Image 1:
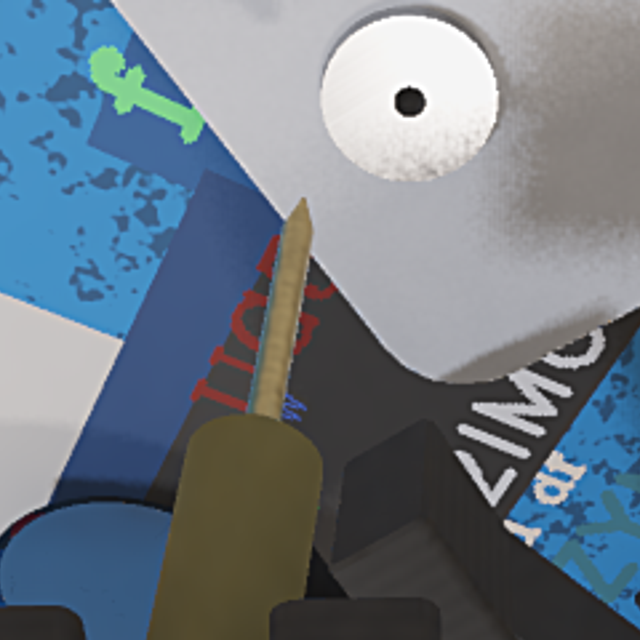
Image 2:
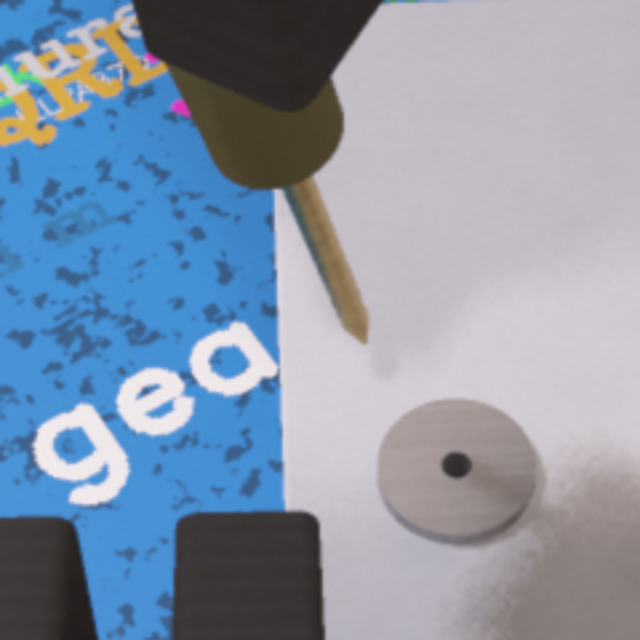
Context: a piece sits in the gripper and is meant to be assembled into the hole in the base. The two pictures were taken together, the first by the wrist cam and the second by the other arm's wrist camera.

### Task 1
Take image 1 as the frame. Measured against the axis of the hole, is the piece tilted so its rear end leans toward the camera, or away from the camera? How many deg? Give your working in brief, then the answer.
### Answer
Tip at [303, 198]
30 mm back along its center line: [247, 505]
If it were straight, that would be at [301, 450]
The difference has a component of 60.3 px away from the camera
At about 12.44 px/mm, that's 60.3 / 12.44 = 4.8 mm
Its rear end leans asin(4.8 / 30) = 9° that way, so its tip points toward the camera
Answer: 9° away
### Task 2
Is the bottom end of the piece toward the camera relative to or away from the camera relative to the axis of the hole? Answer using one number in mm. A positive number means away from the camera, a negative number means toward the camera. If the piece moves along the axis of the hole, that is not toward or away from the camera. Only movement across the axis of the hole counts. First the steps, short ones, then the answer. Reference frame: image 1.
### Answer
Image 1: tip at [303, 198], hole at [409, 102]
Image 2: tip at [365, 343], hole at [456, 465]
Let g be the gap along the axis, d the offset away from image 1's camera, and s the offset to the right in image 1
s ≈ -8.3 mm
In image 1 it looks 6.3 mm out along the axis: 0.46 g + 0.89 d + 0.05 s = 6.3
In image 2 it looks 9.3 mm out along the axis: 0.52 g - 0.77 d - 0.37 s = 9.3
Solving: g = 13.1 mm, d = 0.8 mm
Answer: 0.8
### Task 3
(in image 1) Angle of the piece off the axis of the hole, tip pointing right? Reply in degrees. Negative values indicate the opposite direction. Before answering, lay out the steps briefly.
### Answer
Tip at [303, 198]
30 mm back along its center line: [247, 505]
If it were straight, that would be at [301, 450]
The difference has a component of 58.9 px left
At about 15.9 px/mm, that's 58.9 / 15.9 = 3.7 mm
Its rear end leans asin(3.7 / 30) = 7° that way, so its tip points right
Answer: 7
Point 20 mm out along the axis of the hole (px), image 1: [419, 238]
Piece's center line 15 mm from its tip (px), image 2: [319, 234]
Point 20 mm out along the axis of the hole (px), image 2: [463, 326]
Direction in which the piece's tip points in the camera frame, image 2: [0.18, 0.35, 0.92]
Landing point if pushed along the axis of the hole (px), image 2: [369, 432]
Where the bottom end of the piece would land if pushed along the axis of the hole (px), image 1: [304, 111]
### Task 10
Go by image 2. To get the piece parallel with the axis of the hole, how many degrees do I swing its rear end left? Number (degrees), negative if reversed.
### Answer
-11
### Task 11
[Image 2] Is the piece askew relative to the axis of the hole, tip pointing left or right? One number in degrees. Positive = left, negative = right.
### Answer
-11
